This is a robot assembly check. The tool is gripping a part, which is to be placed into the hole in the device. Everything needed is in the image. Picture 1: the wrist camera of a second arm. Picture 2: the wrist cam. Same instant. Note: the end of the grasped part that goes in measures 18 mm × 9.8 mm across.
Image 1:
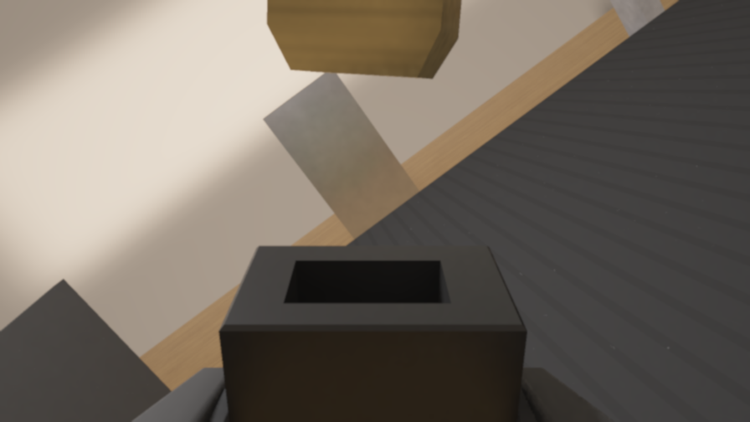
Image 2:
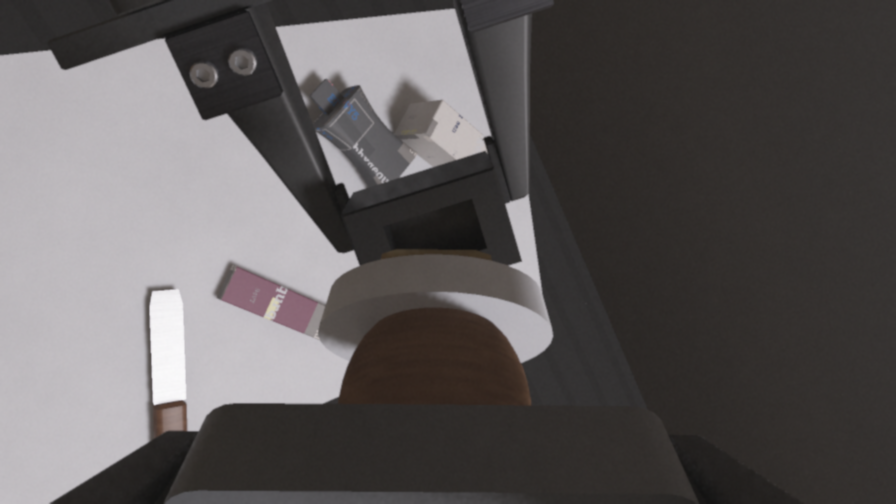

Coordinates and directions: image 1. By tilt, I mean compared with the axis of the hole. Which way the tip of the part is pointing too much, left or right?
It points too much to the left.
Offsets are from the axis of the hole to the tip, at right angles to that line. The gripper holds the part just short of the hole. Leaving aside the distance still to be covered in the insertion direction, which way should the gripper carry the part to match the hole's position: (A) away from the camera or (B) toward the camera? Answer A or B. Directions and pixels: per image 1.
A
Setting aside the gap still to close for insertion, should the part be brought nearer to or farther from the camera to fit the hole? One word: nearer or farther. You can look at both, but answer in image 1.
farther
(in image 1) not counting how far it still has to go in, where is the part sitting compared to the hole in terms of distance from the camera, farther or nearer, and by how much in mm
nearer, 1.2 mm
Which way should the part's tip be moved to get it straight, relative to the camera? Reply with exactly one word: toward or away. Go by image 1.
away
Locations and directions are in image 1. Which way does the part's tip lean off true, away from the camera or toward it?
Toward
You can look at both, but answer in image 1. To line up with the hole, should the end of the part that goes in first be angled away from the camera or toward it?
away
